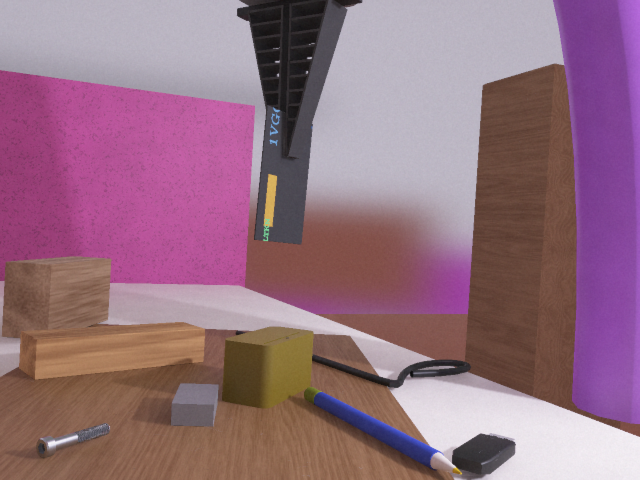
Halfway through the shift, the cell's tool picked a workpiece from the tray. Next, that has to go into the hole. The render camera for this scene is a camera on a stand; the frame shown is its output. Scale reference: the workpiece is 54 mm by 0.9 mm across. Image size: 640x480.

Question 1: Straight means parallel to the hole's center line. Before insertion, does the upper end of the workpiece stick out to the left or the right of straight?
right
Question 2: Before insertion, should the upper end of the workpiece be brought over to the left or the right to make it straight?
left
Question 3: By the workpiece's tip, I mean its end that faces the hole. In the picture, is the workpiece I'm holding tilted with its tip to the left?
Yes
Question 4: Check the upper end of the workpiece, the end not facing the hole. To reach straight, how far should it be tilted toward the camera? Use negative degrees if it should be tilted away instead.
2°
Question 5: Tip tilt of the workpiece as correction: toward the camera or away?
As correction, the tip should be tilted 2° away from the camera.
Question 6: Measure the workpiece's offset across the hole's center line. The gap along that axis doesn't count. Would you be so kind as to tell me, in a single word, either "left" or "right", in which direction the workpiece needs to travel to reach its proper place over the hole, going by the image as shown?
right
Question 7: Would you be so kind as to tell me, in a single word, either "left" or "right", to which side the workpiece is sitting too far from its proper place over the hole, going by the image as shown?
left
